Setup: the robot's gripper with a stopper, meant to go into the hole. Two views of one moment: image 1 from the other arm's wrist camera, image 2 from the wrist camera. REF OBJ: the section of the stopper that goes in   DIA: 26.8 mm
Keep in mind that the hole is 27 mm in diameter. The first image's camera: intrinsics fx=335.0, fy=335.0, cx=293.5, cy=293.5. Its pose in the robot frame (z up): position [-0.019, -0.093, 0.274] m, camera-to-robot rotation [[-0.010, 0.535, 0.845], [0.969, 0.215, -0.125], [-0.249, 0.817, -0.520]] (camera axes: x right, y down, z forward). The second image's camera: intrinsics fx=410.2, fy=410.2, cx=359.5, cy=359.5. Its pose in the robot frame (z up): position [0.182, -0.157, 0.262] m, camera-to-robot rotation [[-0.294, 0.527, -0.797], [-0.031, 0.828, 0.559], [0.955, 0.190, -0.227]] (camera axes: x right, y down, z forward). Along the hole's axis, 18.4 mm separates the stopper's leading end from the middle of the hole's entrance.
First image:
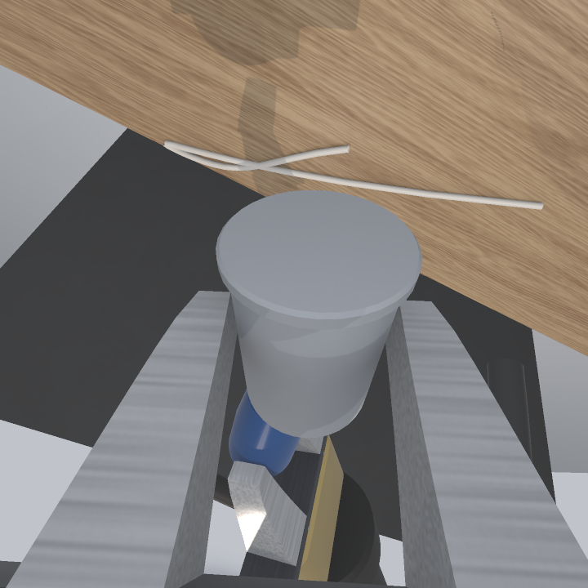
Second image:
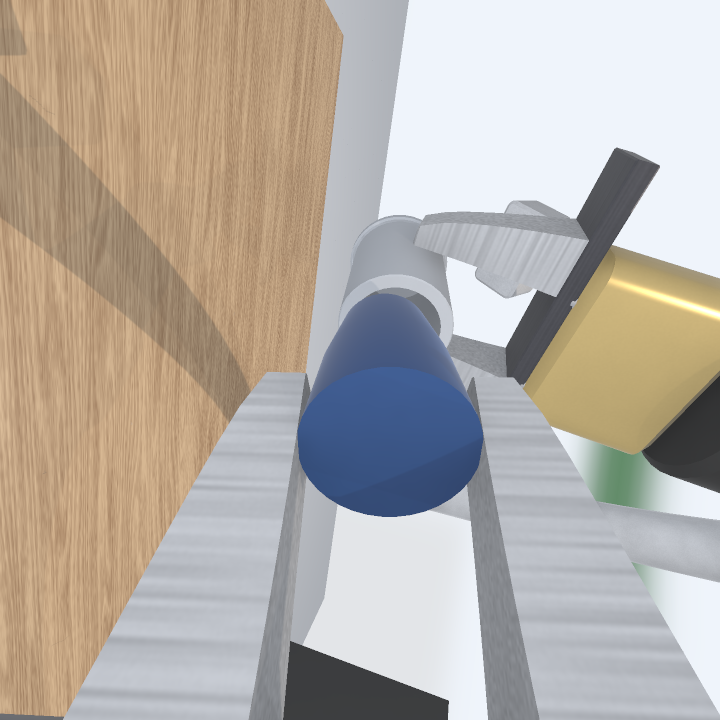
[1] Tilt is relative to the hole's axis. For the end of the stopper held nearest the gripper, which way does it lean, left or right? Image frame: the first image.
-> left
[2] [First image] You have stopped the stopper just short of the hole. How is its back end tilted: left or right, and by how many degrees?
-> Left, 11°
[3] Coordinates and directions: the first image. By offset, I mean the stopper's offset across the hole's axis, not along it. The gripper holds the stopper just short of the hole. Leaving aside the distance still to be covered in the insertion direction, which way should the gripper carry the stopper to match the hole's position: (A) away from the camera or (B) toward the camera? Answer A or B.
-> B
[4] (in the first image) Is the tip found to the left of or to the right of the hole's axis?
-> left
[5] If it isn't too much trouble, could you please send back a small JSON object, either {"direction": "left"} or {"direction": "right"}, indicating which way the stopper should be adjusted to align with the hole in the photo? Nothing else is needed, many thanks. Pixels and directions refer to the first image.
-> {"direction": "right"}
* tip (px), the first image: (279, 392)
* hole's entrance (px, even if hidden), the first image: (306, 378)
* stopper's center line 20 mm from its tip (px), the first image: (270, 418)
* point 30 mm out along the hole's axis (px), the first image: (302, 422)
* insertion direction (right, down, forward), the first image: [0.02, -0.70, -0.72]
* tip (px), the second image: (384, 335)
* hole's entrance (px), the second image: (395, 328)
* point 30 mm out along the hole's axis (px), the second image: (391, 394)
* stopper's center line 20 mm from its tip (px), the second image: (386, 373)
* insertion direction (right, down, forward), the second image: [0.09, -0.59, 0.80]
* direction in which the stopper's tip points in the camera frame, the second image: [0.04, -0.44, 0.90]
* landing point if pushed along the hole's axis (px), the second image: (387, 300)
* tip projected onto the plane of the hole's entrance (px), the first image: (278, 363)
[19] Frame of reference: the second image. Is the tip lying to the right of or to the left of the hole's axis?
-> left
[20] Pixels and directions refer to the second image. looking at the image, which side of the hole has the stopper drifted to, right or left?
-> left
